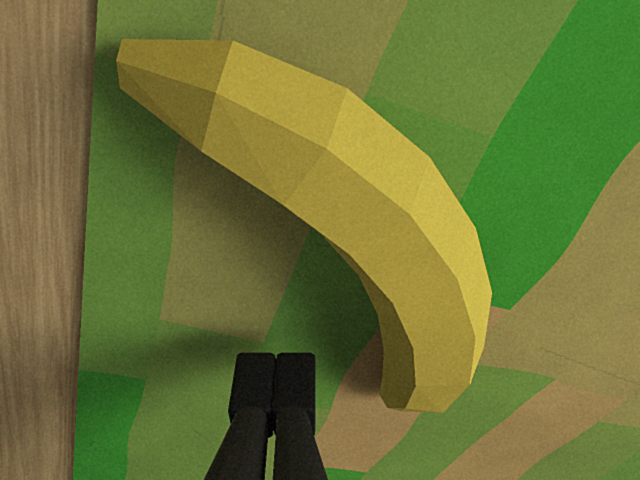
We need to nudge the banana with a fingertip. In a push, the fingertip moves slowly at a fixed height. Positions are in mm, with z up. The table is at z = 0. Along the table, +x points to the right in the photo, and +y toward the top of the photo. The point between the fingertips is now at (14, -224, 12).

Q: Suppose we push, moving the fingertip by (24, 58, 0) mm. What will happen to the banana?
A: It slides, and turns clockwise by about 15° (seen from above).
